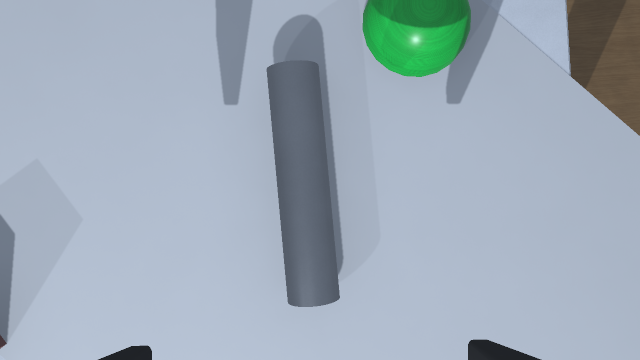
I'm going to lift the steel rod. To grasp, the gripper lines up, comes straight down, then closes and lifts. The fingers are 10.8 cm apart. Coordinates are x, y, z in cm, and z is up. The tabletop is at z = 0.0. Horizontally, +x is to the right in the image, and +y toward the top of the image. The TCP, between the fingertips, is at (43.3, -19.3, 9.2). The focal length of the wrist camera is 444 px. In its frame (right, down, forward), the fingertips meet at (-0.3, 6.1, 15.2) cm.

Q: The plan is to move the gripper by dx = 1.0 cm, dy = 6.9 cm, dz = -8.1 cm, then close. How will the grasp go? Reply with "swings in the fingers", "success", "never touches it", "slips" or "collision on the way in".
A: success
